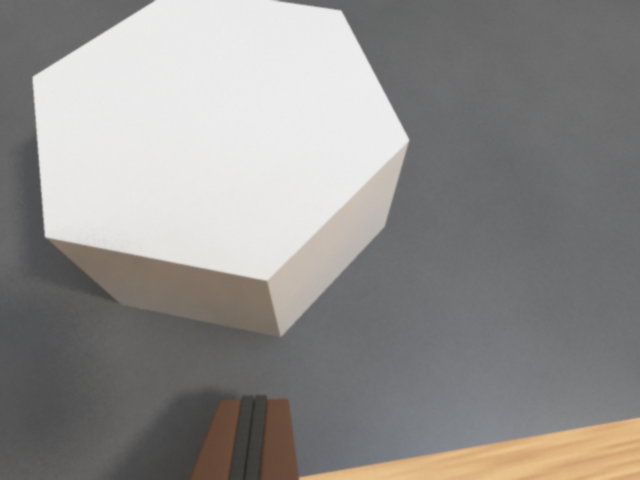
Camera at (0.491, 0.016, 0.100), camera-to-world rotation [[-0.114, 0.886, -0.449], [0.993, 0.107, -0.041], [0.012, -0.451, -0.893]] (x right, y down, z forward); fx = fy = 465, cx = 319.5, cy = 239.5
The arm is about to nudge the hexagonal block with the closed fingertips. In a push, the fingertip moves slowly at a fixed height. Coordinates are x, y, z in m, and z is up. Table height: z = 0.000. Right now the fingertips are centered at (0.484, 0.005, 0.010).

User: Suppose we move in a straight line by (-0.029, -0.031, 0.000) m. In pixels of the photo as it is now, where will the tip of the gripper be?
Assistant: (134, 257)

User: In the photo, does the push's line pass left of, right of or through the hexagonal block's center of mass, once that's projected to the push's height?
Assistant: Left of it

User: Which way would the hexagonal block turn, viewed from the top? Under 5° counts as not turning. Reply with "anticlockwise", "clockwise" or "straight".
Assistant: clockwise

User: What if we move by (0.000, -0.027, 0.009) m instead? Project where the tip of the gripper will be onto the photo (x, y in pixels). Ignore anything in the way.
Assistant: (88, 397)

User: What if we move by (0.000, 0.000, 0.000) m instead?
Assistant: (257, 422)
